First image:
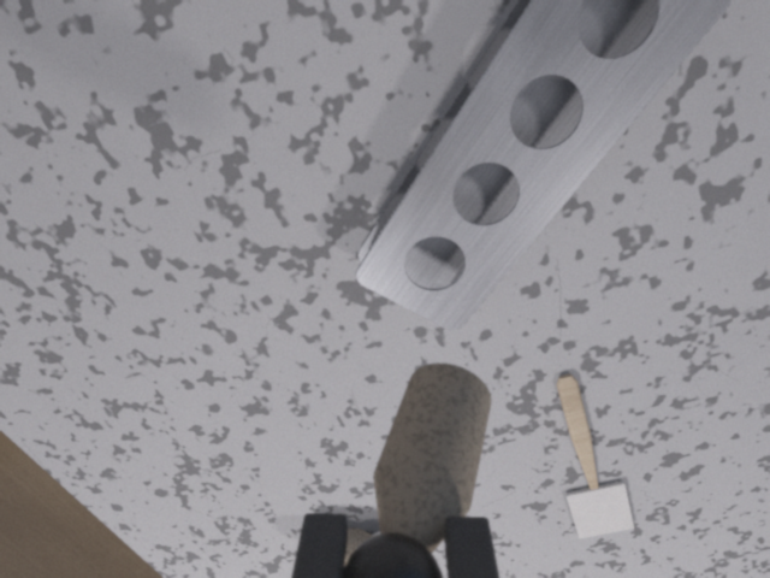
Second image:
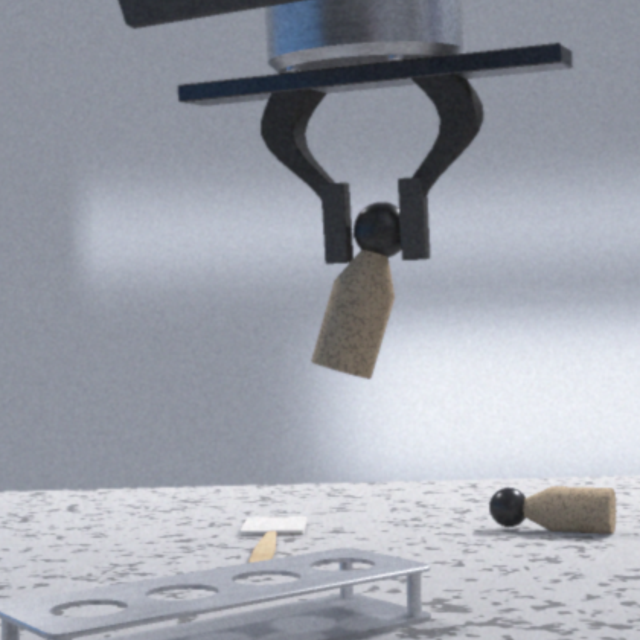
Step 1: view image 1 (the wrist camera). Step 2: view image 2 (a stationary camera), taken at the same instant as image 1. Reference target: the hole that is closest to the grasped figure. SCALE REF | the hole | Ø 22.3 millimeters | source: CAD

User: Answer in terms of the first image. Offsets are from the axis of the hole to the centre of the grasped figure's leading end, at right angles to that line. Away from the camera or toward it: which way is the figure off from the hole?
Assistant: away

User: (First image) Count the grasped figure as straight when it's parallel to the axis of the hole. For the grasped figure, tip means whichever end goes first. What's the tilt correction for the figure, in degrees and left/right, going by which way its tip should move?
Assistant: 17.1° left

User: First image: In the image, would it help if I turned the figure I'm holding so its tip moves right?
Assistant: No

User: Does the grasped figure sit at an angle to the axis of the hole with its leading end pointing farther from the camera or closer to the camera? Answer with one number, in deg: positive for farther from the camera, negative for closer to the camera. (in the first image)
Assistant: -3.2

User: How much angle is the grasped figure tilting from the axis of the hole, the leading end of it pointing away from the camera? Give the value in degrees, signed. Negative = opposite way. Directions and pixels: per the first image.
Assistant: -3.2
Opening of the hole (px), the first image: [434, 264]
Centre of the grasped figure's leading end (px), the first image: [449, 392]
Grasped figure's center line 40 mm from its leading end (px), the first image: [406, 542]
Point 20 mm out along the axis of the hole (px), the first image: [438, 293]
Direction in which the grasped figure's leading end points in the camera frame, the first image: [0.31, -0.57, 0.76]
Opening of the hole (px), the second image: [342, 564]
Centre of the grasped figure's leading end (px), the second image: [340, 370]
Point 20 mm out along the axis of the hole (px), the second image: [341, 504]
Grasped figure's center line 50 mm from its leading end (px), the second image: [382, 228]
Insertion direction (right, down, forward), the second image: [0.02, 1.00, 0.01]
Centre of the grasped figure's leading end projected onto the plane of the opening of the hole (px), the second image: [345, 562]
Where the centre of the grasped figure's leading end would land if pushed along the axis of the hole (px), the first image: [434, 270]

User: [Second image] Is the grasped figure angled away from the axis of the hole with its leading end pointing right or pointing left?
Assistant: Left

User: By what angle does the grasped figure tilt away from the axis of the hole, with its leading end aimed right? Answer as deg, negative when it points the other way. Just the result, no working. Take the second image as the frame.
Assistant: -17.4

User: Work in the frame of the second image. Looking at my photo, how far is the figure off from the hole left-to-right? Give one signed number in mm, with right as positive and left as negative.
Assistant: +0.9 mm
